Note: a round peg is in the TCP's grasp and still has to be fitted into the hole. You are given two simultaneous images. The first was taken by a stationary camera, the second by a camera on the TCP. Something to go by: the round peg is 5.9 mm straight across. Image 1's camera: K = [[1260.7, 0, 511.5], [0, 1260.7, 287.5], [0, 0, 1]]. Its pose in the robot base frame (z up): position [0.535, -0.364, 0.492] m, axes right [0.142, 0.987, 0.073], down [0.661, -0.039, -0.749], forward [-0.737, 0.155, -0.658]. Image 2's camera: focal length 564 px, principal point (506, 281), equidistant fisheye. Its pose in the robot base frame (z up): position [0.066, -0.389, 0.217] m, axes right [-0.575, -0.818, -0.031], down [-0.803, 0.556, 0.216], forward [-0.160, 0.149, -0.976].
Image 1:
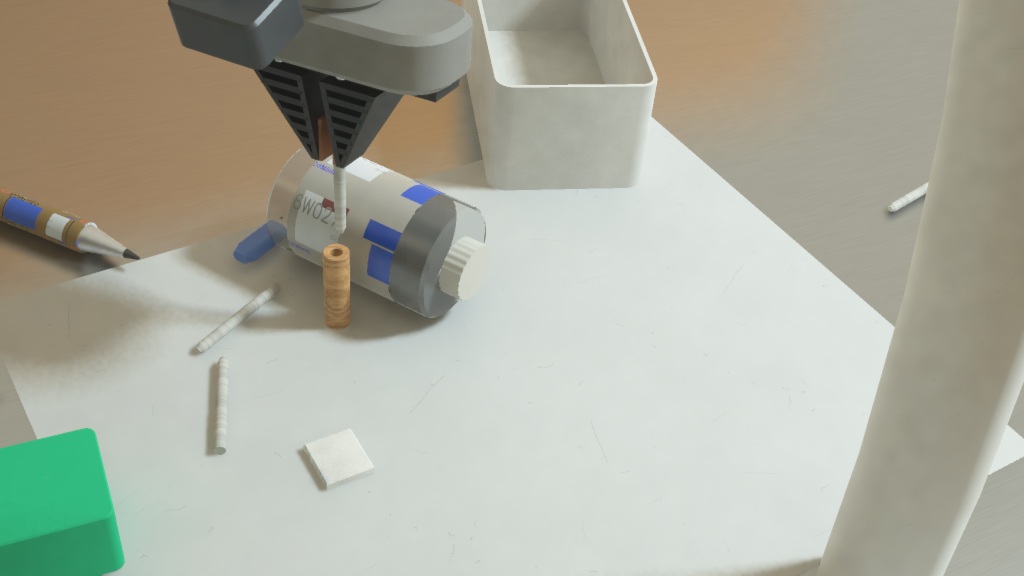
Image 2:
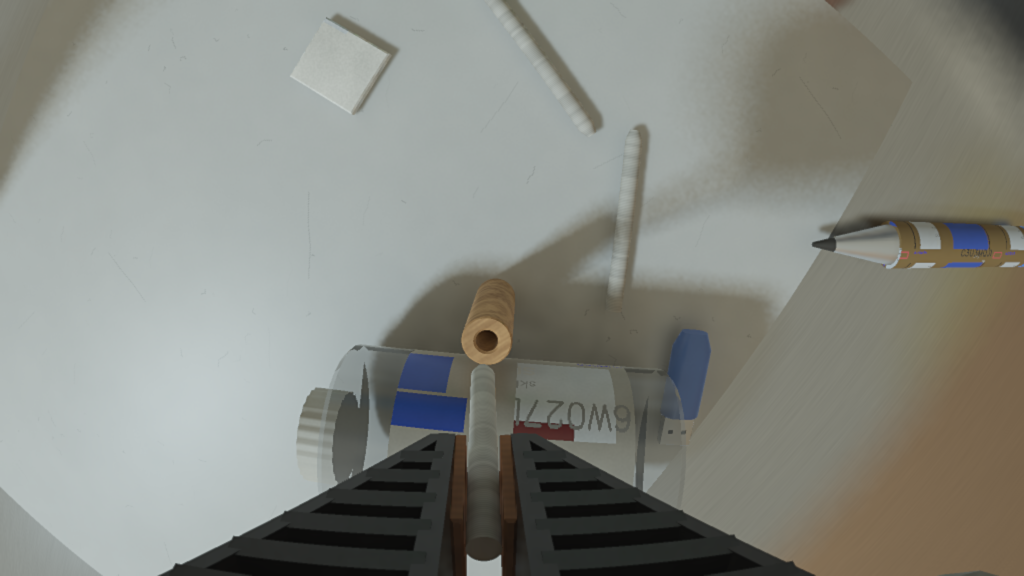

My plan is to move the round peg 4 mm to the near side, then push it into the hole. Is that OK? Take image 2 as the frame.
Not yet. Tilt the round peg's rear end 5° left and 6° to the near side, pivoting on its tip. Then make that move, and push it straight in.
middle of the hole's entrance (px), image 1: (336, 251)
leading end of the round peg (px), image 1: (340, 231)
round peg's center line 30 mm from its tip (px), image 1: (339, 180)
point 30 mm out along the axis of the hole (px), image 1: (334, 205)
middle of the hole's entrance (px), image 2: (486, 341)
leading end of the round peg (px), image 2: (482, 369)
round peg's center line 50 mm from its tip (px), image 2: (483, 499)
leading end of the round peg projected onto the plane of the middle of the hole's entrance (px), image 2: (485, 355)
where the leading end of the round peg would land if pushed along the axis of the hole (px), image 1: (340, 247)
